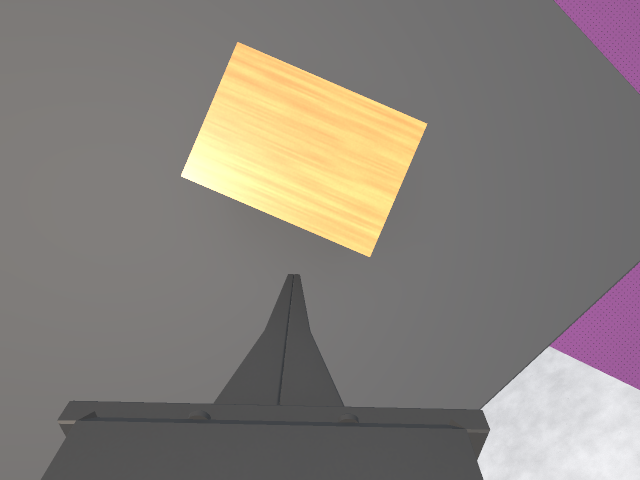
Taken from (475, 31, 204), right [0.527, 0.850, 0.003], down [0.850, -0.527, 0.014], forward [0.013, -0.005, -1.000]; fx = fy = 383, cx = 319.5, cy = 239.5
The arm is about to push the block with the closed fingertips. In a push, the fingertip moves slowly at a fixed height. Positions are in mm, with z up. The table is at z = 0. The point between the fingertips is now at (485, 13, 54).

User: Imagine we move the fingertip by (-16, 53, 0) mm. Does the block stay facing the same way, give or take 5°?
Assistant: No
